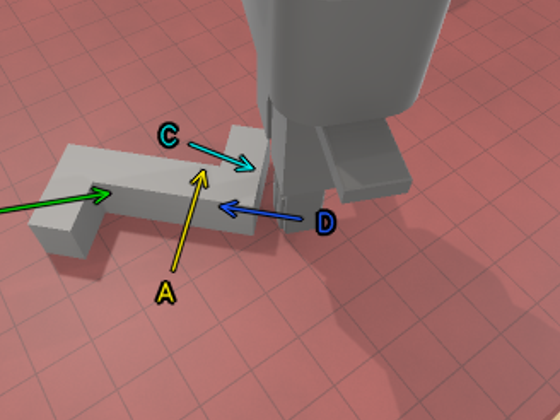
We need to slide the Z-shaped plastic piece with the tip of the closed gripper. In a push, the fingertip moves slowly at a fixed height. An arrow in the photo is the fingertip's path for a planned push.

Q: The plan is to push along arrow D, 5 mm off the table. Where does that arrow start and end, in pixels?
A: From [300, 219] to [221, 206]

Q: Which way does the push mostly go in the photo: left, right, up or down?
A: left

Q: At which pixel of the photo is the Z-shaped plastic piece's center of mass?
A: [161, 189]

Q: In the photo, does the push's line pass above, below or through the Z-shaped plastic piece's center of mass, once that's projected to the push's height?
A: Through it

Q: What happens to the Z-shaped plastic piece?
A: It slides along with almost no turn.
